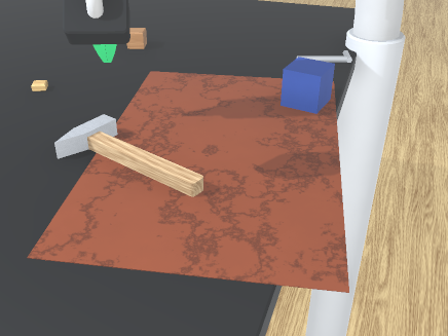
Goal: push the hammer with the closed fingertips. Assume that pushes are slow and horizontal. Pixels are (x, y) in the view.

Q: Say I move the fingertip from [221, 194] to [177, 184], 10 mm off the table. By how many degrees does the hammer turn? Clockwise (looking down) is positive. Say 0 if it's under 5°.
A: 0
